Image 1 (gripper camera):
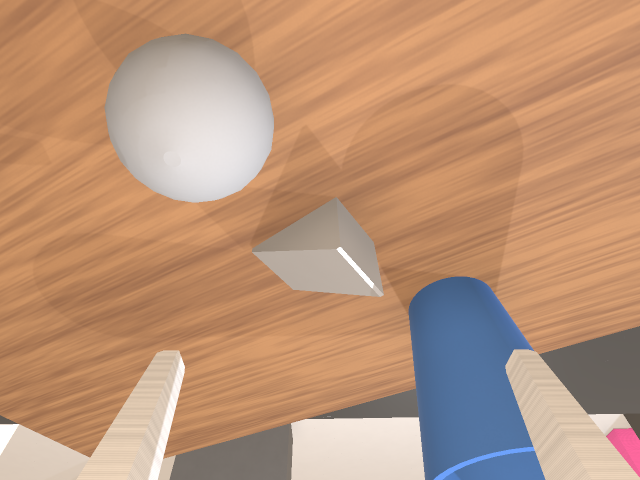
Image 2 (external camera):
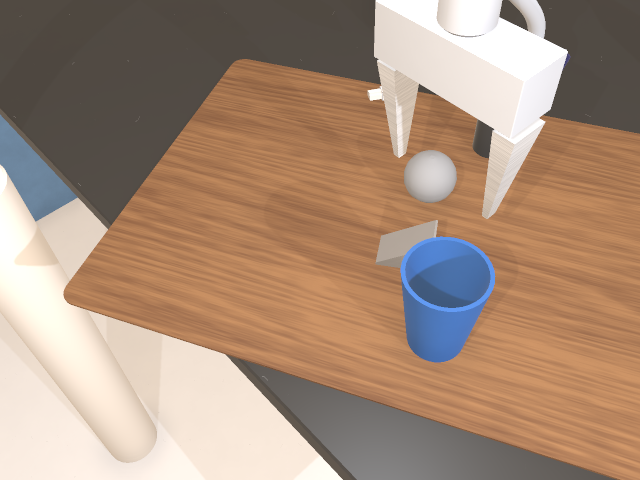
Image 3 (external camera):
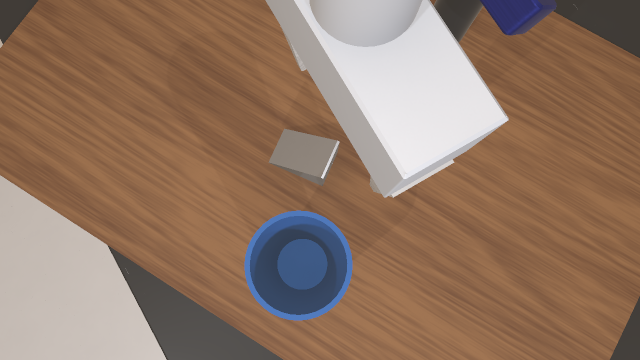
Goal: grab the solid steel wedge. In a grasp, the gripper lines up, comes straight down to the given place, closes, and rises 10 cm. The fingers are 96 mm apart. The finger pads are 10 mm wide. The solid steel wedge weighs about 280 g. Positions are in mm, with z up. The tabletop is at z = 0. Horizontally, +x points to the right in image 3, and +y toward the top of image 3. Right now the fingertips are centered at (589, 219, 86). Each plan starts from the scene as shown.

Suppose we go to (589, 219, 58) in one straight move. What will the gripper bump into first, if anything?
Nothing

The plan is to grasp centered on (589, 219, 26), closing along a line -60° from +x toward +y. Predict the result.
It slips out as the fingers close.
